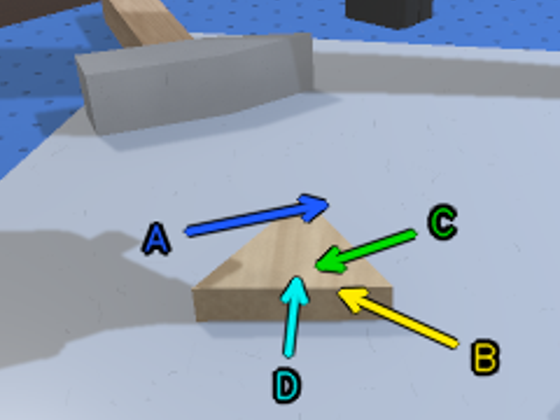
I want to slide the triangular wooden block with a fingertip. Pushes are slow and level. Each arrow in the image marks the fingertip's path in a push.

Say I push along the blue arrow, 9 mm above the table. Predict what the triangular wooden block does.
It slides, and turns clockwise by about 20° (seen from above).

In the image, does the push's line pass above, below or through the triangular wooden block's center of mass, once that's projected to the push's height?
Above it

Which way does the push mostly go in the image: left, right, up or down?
right
